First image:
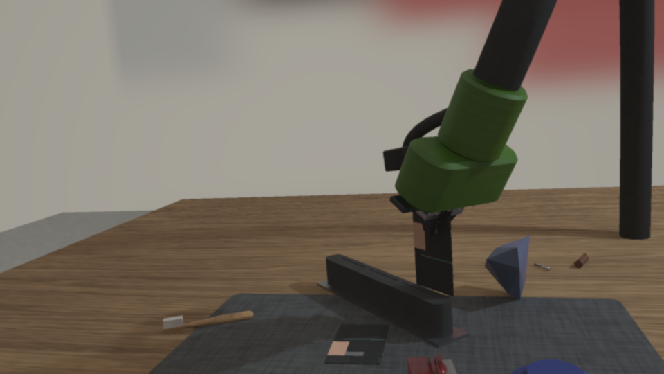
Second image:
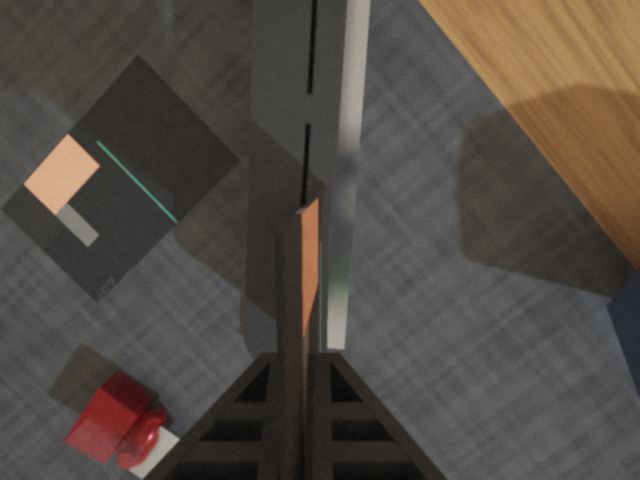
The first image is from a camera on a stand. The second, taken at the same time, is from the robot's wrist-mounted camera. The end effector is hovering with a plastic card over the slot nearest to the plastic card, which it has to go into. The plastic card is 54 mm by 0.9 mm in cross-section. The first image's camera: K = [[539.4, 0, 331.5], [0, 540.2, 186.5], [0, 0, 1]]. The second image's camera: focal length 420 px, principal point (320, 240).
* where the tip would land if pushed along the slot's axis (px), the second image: (326, 275)
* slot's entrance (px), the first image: (417, 288)

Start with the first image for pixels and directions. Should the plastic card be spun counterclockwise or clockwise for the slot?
Clockwise

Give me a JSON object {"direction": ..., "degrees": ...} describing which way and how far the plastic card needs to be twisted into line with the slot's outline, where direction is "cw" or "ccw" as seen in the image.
{"direction": "cw", "degrees": 3}
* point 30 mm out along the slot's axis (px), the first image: (416, 261)
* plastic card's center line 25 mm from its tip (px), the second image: (321, 302)

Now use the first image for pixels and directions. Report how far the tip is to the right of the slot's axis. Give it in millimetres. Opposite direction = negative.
18

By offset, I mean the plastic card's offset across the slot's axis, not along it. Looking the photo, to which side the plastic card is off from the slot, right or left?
Right

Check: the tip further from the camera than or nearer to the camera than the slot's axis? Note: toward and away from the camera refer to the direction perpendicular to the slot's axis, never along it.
nearer

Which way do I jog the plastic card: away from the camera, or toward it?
away
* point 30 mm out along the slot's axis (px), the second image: (289, 232)
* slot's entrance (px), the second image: (302, 217)
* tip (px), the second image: (326, 276)
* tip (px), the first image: (434, 290)
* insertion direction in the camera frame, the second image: [0.06, -0.17, 0.98]
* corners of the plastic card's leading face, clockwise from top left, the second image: (325, 191), (328, 191), (327, 355), (324, 355)
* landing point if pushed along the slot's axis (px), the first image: (434, 291)
